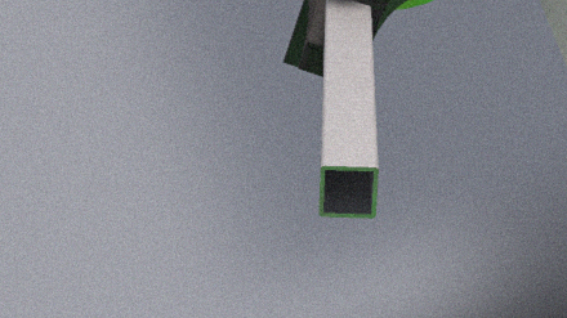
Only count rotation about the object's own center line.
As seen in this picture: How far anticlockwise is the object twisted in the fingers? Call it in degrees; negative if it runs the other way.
16.1

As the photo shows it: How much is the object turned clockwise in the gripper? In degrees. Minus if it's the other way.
-16.1

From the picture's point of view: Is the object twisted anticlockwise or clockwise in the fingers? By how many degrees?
anticlockwise, 16.1°
